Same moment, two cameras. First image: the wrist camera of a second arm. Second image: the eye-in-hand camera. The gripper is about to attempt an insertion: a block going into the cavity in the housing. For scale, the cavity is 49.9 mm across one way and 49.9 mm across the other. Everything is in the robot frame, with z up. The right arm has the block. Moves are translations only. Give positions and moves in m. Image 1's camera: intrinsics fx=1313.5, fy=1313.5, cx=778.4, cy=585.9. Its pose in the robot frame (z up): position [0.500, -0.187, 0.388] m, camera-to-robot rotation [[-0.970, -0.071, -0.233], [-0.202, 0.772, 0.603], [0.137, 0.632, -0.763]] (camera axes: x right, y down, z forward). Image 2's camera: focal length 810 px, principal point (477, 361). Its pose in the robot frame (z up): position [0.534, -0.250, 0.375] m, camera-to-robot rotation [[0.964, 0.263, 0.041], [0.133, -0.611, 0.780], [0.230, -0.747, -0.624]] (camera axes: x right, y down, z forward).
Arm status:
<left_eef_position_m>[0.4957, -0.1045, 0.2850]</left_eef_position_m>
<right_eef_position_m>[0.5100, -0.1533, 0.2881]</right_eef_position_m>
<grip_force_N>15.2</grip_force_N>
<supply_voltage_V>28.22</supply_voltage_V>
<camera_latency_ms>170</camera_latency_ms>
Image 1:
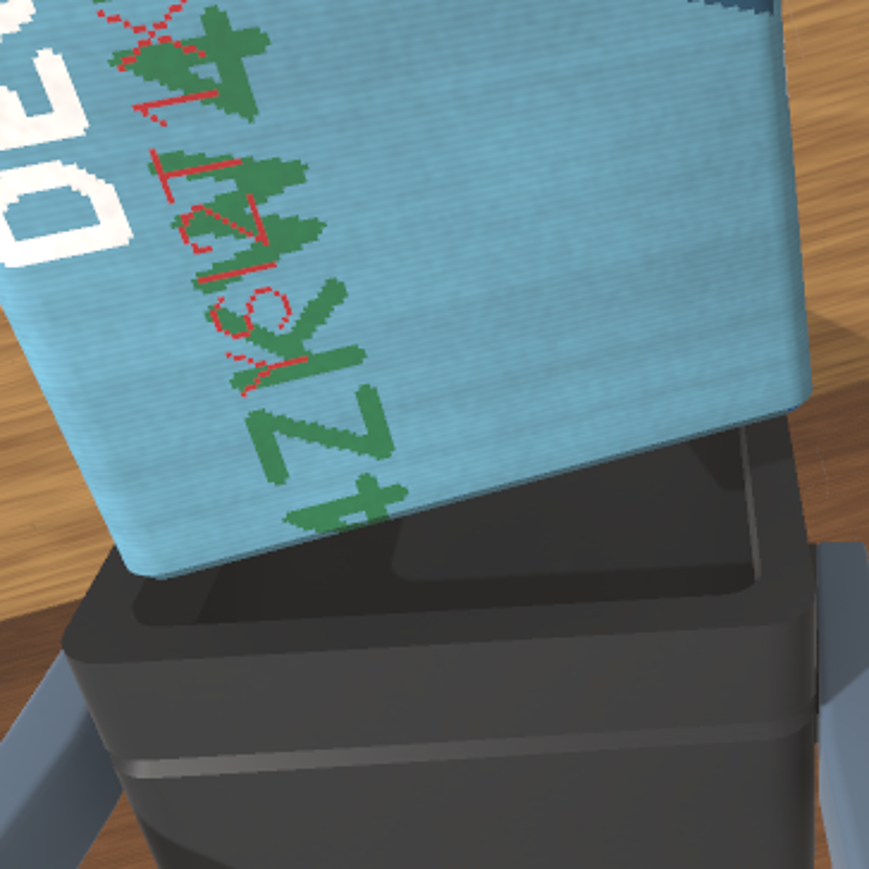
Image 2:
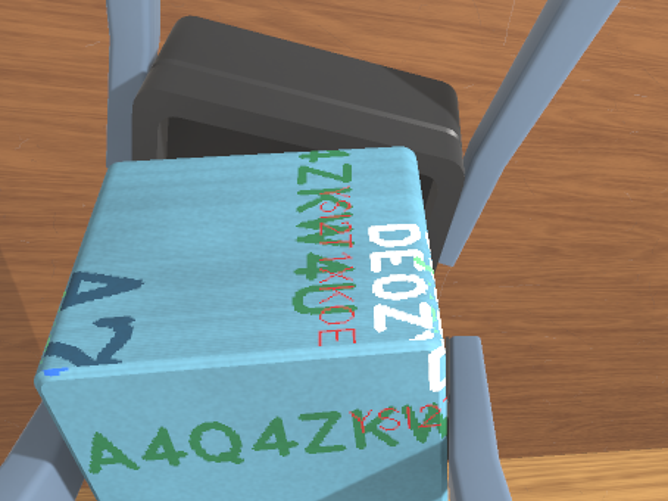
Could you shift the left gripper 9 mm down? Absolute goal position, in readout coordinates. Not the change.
[0.4957, -0.1045, 0.2760]
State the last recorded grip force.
15.2 N
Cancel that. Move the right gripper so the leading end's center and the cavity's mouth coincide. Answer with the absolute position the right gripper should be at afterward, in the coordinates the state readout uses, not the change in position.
[0.5066, -0.1405, 0.2820]
